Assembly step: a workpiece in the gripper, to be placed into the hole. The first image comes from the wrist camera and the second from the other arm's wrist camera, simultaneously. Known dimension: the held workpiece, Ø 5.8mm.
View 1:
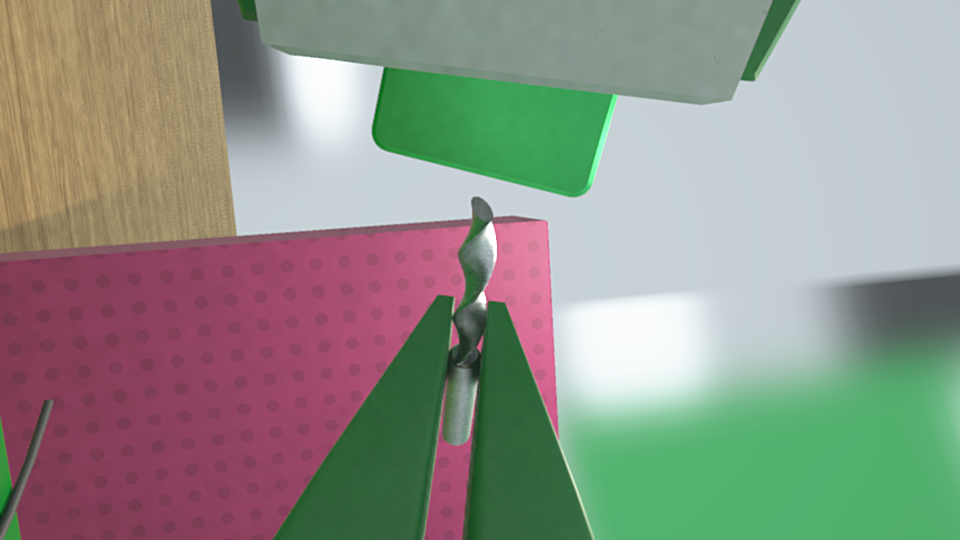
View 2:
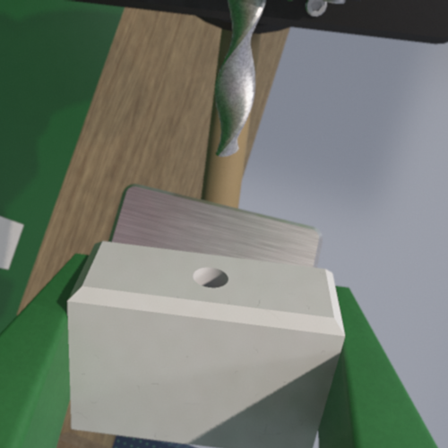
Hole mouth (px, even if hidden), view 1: (500, 46)
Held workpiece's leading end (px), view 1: (482, 208)
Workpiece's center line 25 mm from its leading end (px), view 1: (468, 324)
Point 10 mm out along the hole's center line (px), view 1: (491, 125)
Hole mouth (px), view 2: (210, 277)
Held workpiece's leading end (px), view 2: (227, 150)
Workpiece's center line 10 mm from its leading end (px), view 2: (235, 84)
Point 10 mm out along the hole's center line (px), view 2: (216, 228)
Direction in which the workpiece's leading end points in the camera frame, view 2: [-0.10, 0.85, 0.51]
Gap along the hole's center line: 25 mm
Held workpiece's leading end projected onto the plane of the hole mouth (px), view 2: (210, 284)
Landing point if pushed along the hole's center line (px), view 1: (502, 38)
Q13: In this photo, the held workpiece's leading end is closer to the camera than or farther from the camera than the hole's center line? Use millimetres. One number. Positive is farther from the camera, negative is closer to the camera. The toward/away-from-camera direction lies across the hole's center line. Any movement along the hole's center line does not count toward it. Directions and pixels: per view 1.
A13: 2
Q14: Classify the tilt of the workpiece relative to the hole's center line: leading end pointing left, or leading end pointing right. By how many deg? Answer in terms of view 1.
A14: 0°
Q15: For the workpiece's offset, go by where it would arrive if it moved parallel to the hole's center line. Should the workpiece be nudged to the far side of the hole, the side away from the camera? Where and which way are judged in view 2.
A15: Yes
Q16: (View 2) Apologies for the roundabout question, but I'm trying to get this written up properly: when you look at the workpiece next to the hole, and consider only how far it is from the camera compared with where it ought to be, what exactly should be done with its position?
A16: Move it farther from the camera
